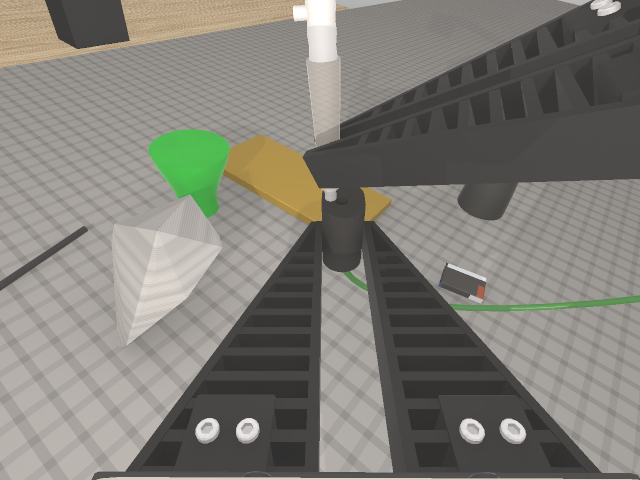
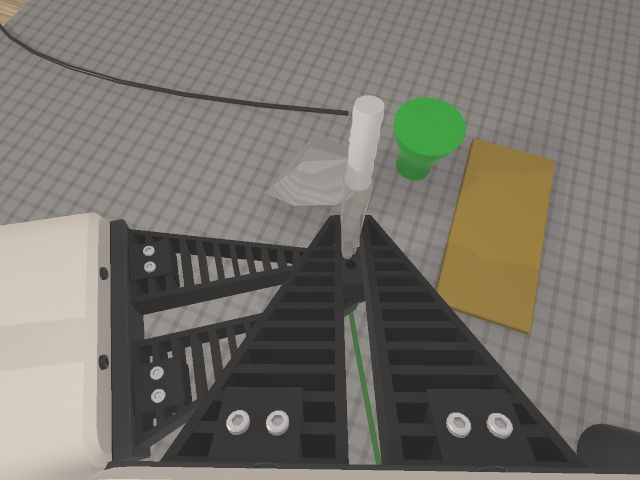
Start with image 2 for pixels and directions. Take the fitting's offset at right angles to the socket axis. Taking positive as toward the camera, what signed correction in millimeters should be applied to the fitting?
+4 mm
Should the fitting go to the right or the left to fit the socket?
It should go to the right.
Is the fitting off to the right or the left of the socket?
It's off to the left.
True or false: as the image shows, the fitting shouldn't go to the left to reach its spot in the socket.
True
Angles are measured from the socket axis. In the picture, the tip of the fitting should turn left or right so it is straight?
right
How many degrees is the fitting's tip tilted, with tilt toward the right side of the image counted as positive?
-2.3°
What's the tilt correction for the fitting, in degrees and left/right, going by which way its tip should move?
2.3° right
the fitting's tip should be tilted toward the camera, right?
no
